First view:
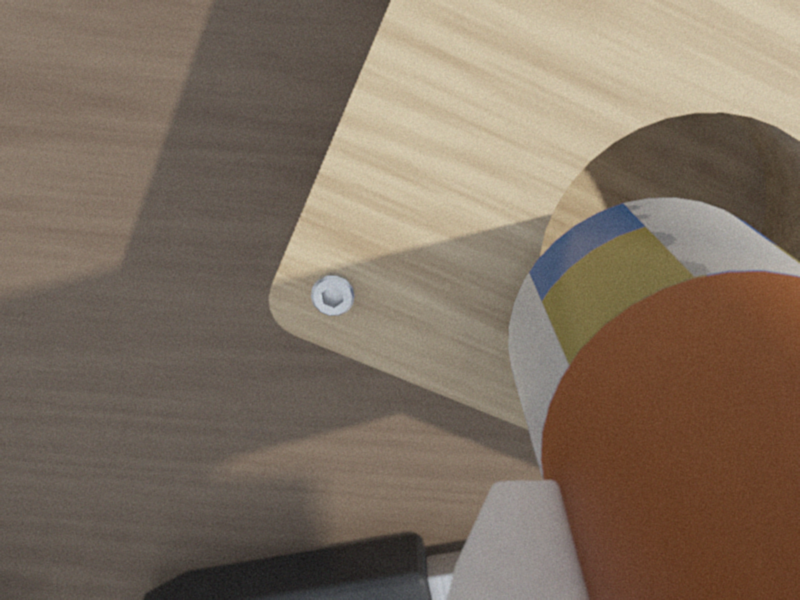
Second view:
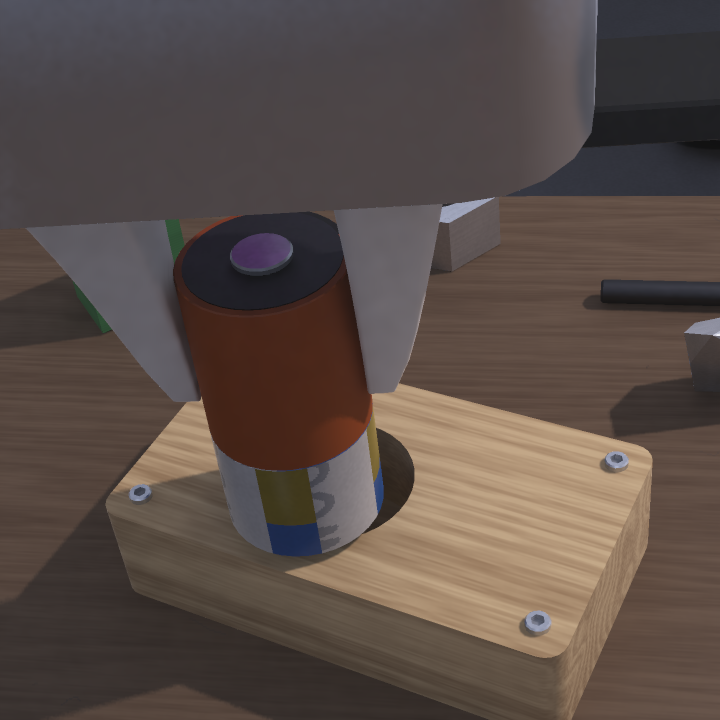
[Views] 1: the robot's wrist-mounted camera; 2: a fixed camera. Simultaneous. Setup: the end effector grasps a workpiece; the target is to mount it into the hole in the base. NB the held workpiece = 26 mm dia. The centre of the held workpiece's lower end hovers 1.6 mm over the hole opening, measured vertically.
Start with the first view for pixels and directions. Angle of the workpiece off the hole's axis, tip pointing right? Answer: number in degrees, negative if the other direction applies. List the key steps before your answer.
Tip at (648,333)
30 mm back along its center line: (783,529)
If it were straight, that would be at (783,529)
The difference has a component of 0.2 px left
At about 16.66 px/mm, that's 0.2 / 16.66 = 0.0 mm
Its back end leans asin(0.0 / 30) = 0° that way
Answer: 0
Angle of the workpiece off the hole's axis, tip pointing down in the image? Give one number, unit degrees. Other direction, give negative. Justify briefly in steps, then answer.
Tip at (648,333)
30 mm back along its center line: (783,529)
If it were straight, that would be at (783,529)
The difference has a component of 0.0 px up in the image
At about 14.22 px/mm, that's 0.0 / 14.22 = 0.0 mm
Its back end leans asin(0.0 / 30) = 0° that way
Answer: 0
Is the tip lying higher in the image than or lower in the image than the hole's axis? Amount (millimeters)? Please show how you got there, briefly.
Tip at (648,333), hole at (691,266)
Gap along the axis ≈ 1.6 mm
Pushed straight in, it lands at (643,326)
Its miss has a component of 60.4 px down in the image
Scale that way ≈ 10.1 px/mm
Offset = 60.4 / 10.1 = 6.0 mm
Answer: 6.0 mm lower
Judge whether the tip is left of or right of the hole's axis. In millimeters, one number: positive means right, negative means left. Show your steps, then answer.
Tip at (648,333), hole at (691,266)
Gap along the axis ≈ 1.6 mm
Pushed straight in, it lands at (643,326)
Its miss has a component of 41.3 px left
Scale that way ≈ 10.72 px/mm
Offset = 41.3 / 10.72 = 3.9 mm
Answer: -3.9
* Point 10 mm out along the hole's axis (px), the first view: (730,306)
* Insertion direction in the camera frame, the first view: [0.00, -0.36, 0.93]
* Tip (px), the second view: (306,498)
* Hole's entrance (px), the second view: (332,478)
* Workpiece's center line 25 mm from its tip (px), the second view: (286,387)
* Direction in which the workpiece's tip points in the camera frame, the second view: [0.10, 0.75, 0.65]
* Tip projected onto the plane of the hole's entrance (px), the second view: (307,505)
